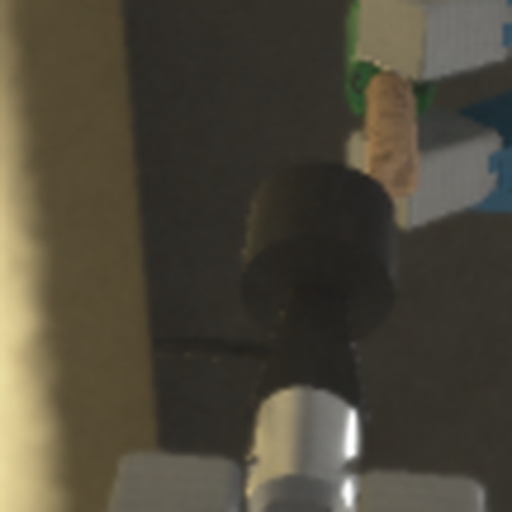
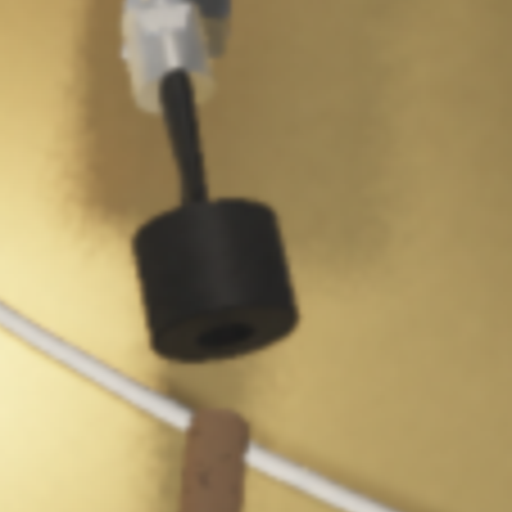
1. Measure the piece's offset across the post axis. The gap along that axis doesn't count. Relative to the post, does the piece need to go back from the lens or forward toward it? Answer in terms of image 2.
Forward toward the lens, 8 mm.
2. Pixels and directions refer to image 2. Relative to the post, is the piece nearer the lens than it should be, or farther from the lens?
Farther
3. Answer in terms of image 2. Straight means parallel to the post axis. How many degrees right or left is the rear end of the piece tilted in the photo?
16° left.
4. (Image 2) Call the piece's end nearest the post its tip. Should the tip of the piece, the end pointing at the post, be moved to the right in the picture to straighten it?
No
